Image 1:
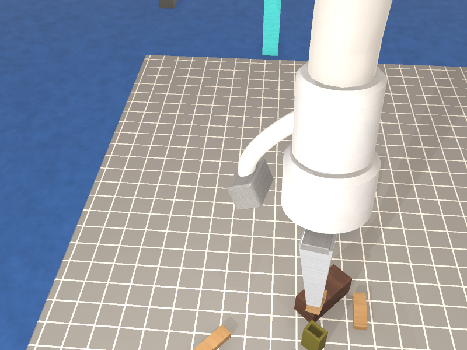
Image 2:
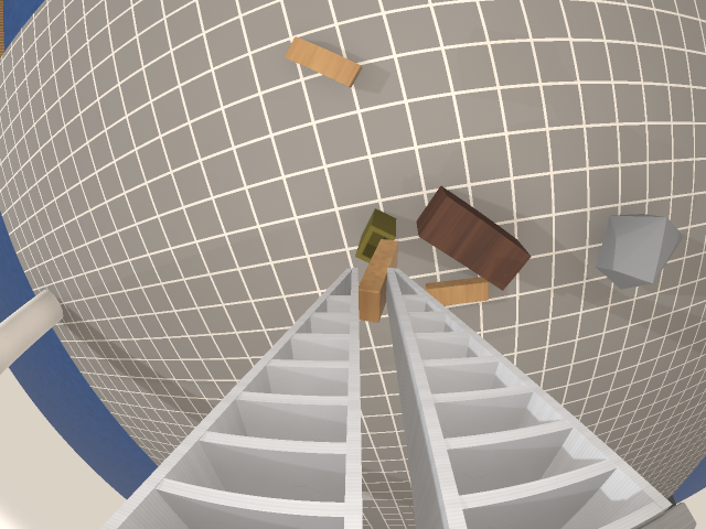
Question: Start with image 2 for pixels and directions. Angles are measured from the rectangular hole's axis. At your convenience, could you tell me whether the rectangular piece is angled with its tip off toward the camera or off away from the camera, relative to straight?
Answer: Toward
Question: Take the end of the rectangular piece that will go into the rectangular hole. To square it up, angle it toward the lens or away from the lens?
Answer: Away from the lens
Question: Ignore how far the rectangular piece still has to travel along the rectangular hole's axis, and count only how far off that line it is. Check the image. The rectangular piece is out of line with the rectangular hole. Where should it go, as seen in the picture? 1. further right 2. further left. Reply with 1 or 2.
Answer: 2
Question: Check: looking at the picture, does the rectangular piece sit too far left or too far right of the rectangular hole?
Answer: Too far right
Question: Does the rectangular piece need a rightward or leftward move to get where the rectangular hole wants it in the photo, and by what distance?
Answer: Leftward, 7.3 mm
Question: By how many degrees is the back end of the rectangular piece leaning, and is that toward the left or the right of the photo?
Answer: 8°, toward the left.
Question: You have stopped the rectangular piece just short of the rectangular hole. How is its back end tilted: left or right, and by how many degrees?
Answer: Left, 8°
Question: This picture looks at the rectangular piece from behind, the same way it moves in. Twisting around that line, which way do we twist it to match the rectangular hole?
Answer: Clockwise.
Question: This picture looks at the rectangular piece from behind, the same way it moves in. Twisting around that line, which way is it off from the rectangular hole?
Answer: Counterclockwise.
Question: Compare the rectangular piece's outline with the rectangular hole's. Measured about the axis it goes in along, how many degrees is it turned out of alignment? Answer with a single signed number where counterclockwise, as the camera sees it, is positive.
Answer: +24 degrees
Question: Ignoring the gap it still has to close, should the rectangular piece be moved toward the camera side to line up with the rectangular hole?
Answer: No
